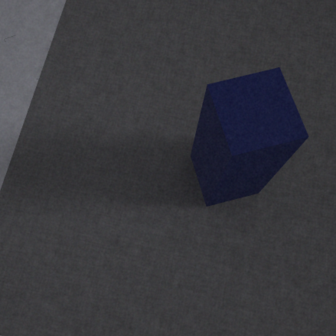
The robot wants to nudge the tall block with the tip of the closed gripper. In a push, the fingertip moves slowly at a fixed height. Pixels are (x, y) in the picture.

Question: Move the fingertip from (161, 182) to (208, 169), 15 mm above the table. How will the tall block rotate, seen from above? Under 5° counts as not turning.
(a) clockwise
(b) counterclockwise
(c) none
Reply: c

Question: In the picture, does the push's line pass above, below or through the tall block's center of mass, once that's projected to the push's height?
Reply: Through it

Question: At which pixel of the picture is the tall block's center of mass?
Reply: (237, 148)

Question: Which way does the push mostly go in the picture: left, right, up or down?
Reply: right
